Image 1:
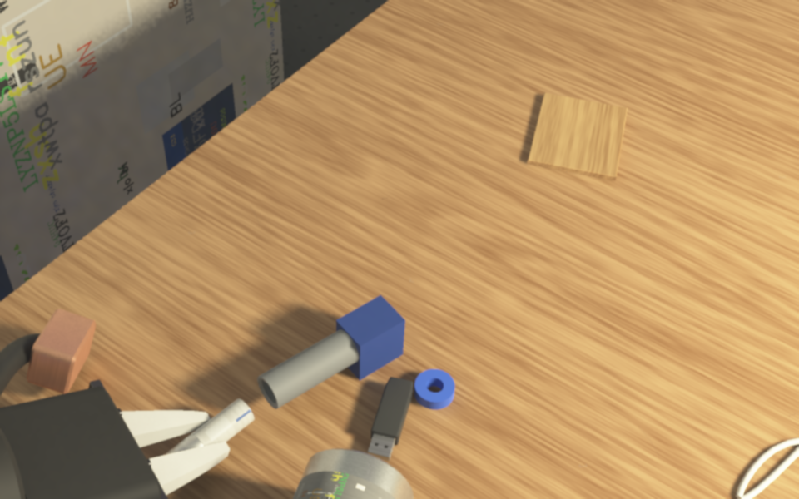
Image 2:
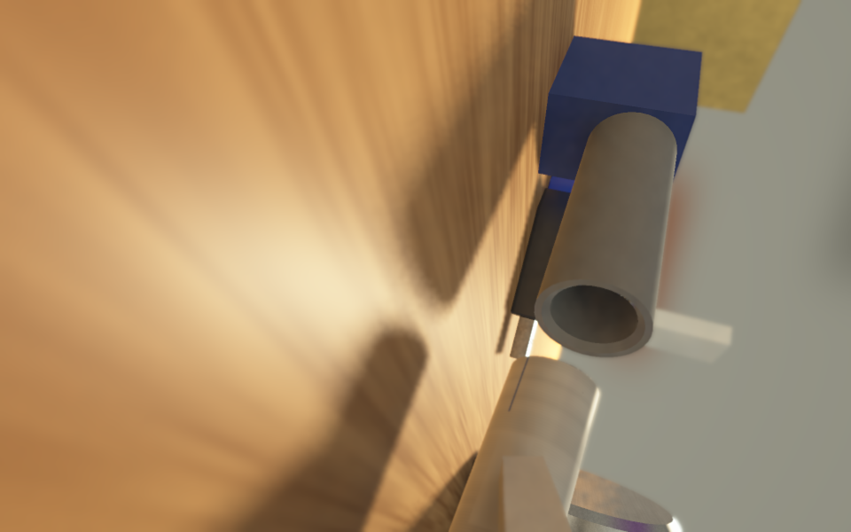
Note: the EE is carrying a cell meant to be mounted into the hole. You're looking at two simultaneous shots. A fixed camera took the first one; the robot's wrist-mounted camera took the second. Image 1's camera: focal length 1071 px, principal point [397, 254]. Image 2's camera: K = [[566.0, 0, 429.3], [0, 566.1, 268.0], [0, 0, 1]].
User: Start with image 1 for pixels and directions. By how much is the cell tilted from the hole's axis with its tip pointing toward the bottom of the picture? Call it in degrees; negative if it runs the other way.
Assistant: -7
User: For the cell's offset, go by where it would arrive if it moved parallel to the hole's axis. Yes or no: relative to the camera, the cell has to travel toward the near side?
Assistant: Yes
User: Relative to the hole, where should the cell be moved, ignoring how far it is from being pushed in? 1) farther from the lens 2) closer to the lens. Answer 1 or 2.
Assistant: 2
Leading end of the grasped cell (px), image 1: [246, 409]
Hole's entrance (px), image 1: [267, 392]
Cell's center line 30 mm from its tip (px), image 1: [201, 443]
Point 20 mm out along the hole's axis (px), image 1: [235, 411]
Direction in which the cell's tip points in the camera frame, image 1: [0.71, -0.53, 0.45]
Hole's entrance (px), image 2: [591, 320]
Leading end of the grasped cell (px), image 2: [554, 379]
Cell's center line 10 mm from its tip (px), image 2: [536, 436]
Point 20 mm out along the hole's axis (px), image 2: [569, 419]
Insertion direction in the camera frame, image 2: [0.35, -0.69, 0.64]
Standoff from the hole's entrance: 13.8 mm
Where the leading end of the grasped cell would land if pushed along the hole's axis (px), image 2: [571, 315]
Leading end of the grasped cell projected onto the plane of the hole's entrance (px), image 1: [267, 396]
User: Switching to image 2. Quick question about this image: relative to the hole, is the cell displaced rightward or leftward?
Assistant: It's displaced leftward.
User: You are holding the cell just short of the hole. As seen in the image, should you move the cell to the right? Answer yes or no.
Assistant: Yes
